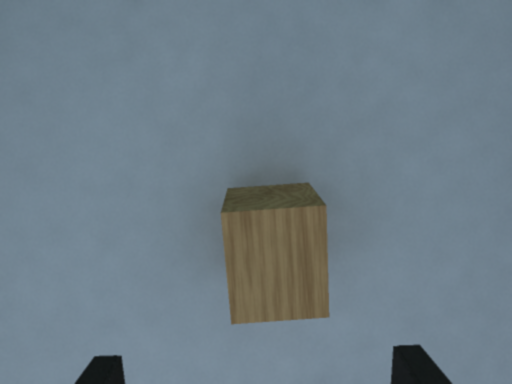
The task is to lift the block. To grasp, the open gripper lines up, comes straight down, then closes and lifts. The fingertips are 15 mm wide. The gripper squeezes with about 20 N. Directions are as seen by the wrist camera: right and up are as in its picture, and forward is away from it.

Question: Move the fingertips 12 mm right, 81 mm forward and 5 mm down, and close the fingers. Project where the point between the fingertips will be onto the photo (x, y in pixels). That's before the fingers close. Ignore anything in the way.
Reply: (279, 308)

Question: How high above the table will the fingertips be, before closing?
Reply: 28 mm

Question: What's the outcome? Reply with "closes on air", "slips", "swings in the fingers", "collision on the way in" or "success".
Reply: slips

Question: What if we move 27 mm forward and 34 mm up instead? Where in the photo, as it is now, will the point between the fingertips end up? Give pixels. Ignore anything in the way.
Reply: (258, 256)

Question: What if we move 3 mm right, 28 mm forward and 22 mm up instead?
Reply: (264, 283)

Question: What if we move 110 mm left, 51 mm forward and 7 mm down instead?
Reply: (27, 332)
